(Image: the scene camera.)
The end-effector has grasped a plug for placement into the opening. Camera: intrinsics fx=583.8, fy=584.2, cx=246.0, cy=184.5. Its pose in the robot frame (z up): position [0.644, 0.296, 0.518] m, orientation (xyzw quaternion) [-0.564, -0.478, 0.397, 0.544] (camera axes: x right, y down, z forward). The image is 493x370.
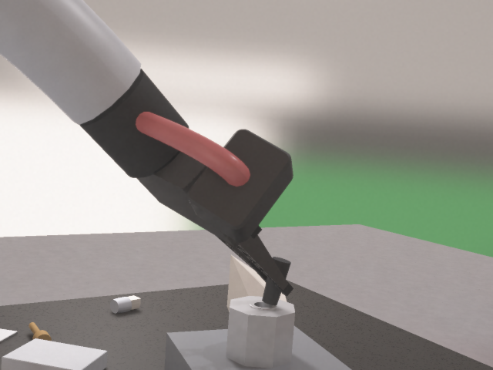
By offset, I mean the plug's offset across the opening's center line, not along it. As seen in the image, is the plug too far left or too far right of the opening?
Too far right
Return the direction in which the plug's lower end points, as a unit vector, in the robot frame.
[-0.03, -0.20, -0.98]
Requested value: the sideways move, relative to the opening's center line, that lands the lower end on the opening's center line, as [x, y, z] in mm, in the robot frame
[2.0, -5.9, 0.0]
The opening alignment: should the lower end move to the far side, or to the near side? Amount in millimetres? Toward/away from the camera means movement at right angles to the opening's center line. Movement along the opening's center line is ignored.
Unclear from this view: somewhere between 11 mm to the near side and 2 mm to the far side. A closer look or another angle would help.
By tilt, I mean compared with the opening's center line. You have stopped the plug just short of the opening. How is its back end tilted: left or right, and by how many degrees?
Right, 11°
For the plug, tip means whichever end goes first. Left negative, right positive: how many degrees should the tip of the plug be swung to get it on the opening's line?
11°
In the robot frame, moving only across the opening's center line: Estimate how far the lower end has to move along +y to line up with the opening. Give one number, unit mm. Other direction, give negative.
-6
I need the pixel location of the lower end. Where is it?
(269, 302)
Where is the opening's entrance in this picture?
(263, 304)
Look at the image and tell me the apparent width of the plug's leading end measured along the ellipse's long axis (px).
16 px
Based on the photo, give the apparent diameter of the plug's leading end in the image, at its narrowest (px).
4 px
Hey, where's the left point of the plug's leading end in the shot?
(261, 300)
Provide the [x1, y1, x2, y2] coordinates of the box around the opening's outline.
[254, 302, 272, 307]
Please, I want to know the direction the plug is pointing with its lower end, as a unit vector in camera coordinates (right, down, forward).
[-0.27, 0.96, 0.08]
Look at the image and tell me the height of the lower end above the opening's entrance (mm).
1 mm
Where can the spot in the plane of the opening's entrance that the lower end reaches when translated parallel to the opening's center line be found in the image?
(269, 304)
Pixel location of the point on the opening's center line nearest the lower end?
(263, 303)
